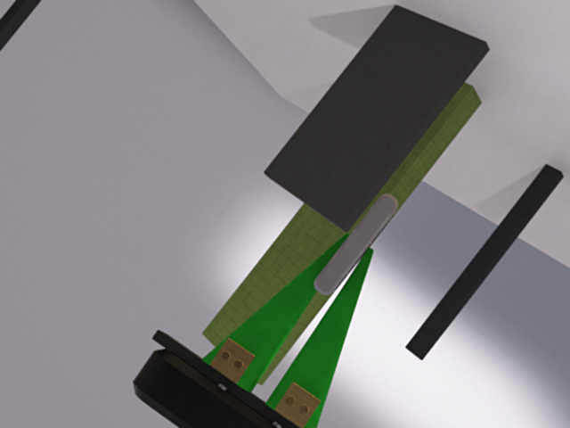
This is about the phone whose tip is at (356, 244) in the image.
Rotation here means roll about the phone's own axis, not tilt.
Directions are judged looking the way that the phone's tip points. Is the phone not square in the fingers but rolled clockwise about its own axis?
No
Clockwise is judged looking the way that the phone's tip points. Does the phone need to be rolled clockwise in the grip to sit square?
Yes
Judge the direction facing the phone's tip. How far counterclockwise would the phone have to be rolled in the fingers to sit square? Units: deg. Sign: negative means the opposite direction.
5
